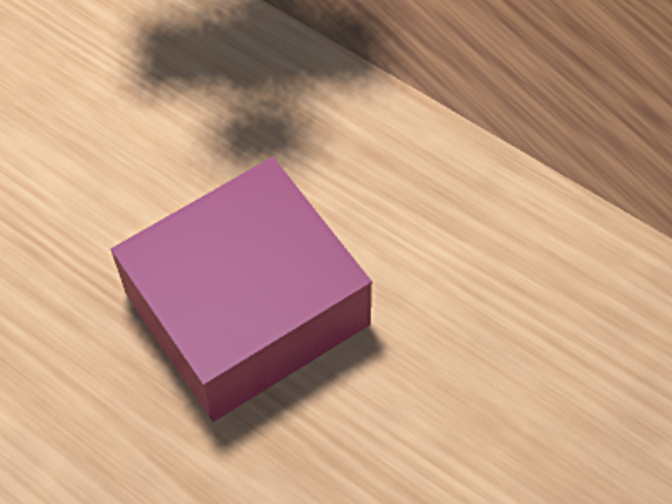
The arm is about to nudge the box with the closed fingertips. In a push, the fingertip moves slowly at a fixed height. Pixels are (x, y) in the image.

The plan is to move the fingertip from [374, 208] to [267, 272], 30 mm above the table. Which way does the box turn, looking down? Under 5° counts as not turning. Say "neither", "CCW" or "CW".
neither
